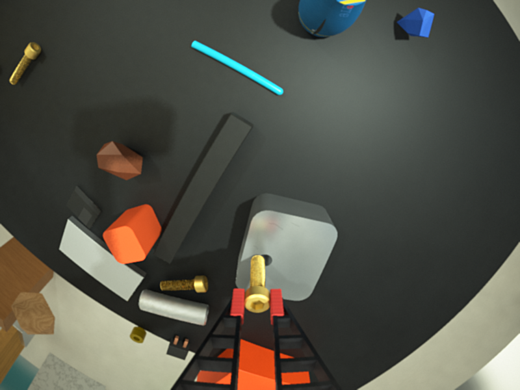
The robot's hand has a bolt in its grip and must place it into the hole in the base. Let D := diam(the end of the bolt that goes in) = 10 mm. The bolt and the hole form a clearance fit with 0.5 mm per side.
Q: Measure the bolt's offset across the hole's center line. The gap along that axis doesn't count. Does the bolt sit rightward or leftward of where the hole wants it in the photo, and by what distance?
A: Leftward, 5.0 mm
